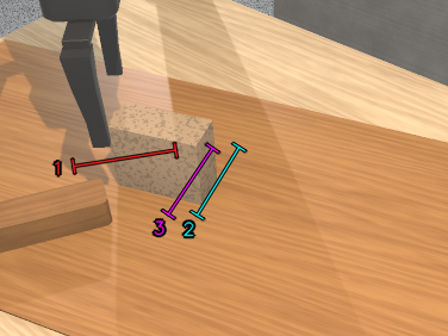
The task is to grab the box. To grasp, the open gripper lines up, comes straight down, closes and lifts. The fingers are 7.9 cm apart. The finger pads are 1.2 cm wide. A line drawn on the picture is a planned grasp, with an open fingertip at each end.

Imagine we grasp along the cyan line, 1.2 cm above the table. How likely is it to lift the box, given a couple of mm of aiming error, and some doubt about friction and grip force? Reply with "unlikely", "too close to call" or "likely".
unlikely
